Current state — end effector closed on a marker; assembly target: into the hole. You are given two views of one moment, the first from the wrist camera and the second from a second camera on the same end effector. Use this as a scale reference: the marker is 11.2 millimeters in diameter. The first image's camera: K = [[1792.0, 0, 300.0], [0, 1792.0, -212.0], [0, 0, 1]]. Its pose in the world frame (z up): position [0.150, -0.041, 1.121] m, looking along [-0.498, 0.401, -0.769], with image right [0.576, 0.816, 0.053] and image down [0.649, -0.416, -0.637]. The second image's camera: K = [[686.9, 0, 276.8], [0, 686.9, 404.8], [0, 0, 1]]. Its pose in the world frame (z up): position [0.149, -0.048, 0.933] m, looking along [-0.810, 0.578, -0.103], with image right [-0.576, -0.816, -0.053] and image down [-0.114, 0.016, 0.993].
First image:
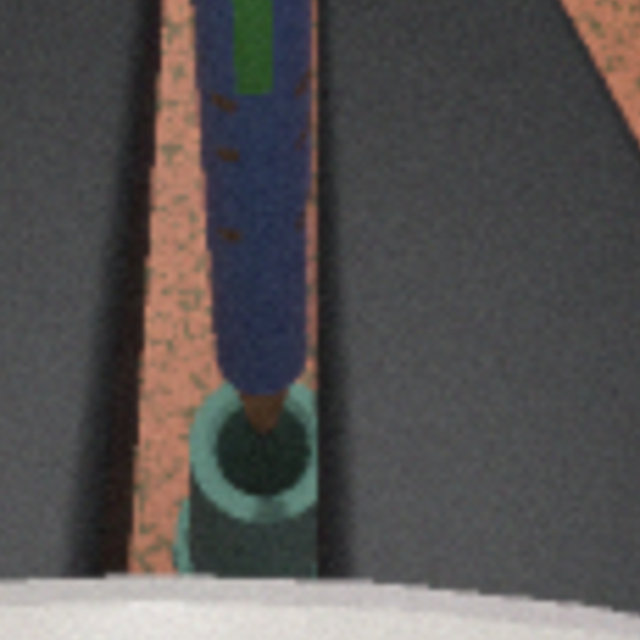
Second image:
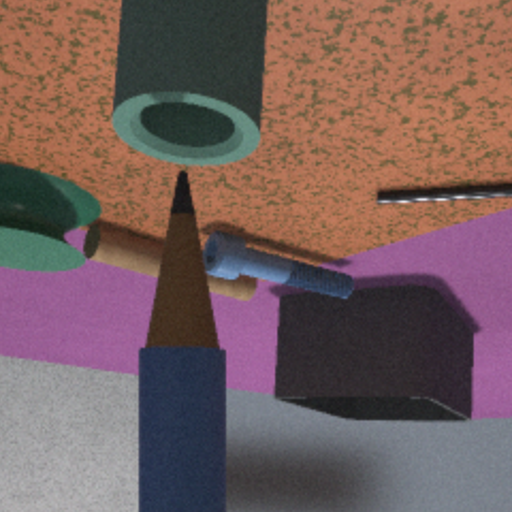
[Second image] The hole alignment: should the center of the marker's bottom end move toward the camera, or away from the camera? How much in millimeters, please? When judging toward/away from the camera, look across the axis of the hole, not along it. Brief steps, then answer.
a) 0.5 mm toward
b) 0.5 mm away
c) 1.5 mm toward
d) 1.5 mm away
The second image: leading end at (182, 172), hole at (187, 132)
The first image: leading end at (264, 439), hole at (263, 445)
Let g be the gap along the axis, d the offset away from the second image's camera, and s the offset to the right in the second image
s ≈ -0.2 mm
In the second image it looks 4.8 mm out along the axis: 0.89 g + 0.45 d = 4.8
In the first image it looks 0.7 mm out along the axis: 0.34 g + 0.94 d + 0.07 s = 0.7
Solving: g = 6.1 mm, d = -1.5 mm
So: d
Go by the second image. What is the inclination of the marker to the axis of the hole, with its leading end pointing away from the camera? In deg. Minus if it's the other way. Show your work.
If it were straight, the marker would be seen about 66° from end-on
It's seen about 71° from end-on
Its tail end leans 71 - 66 = 5° away from the camera, so its leading end points toward the camera
So: -5
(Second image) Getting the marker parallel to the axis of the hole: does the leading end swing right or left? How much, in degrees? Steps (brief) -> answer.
Leading end at (182, 172)
30 mm back along its center line: (182, 406)
If it were straight, that would be at (166, 404)
The difference has a component of 16.5 px right
At about 8.03 px/mm, that's 16.5 / 8.03 = 2.1 mm
Its tail end leans asin(2.1 / 30) = 4° that way, so its leading end points left
So: 4° right
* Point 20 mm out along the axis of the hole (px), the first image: (269, 386)
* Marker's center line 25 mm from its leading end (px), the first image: (261, 341)
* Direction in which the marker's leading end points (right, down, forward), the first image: [0.00, 0.71, 0.70]
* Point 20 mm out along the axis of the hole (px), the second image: (176, 281)
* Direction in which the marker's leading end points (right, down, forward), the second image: [0.00, -1.00, 0.00]
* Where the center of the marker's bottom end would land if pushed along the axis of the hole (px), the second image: (185, 127)
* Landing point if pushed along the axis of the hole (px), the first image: (262, 456)
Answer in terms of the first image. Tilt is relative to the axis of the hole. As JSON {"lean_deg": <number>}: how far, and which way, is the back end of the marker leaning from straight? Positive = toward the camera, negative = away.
{"lean_deg": -6}
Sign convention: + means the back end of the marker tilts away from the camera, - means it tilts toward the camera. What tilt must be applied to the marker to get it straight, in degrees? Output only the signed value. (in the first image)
-6
